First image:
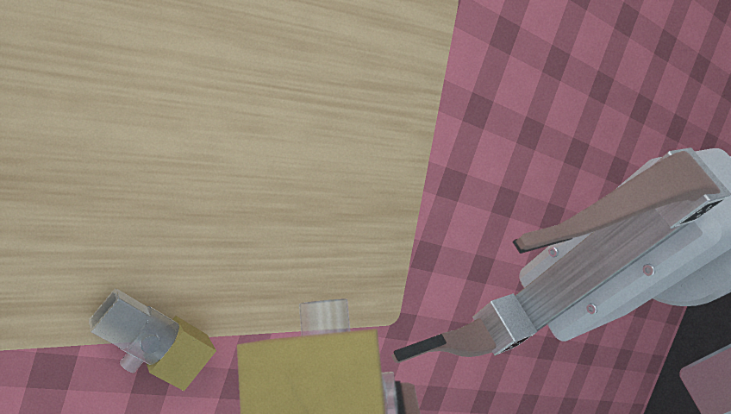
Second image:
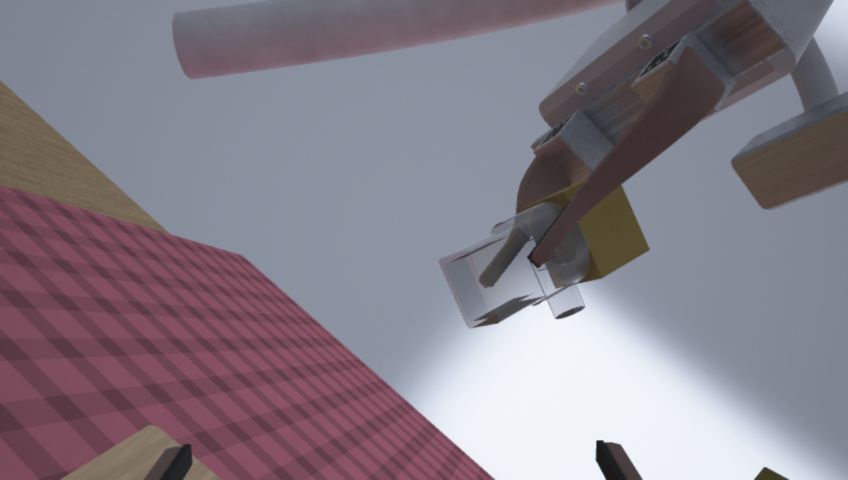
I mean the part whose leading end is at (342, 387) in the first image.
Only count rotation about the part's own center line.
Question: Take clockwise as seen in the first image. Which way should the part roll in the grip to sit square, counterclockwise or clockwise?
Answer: clockwise
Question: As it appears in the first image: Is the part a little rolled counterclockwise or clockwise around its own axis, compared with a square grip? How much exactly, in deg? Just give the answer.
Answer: counterclockwise, 5°
